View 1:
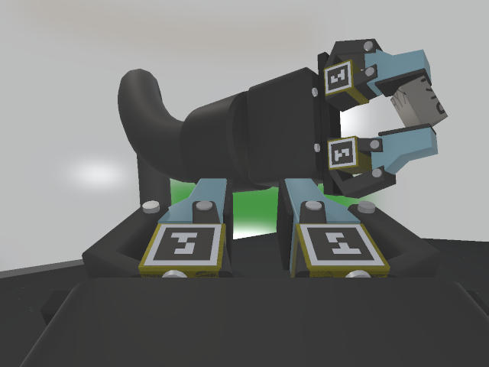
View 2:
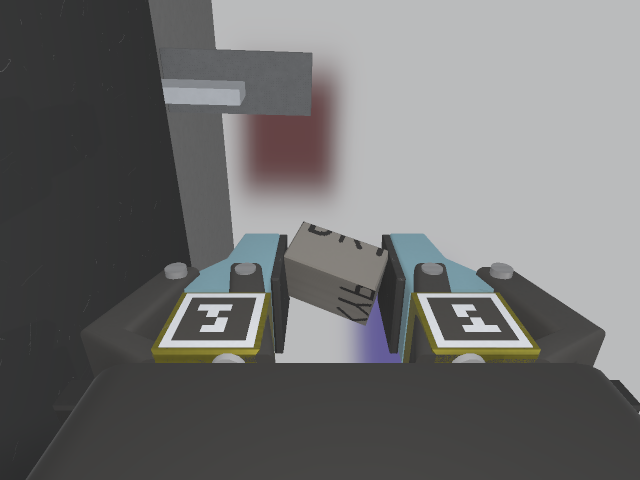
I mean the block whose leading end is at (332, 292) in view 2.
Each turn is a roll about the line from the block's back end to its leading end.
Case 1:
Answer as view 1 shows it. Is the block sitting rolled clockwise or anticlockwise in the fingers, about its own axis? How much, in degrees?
23 degrees anticlockwise
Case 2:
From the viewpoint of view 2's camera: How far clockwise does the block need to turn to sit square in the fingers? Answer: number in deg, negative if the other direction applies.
-23
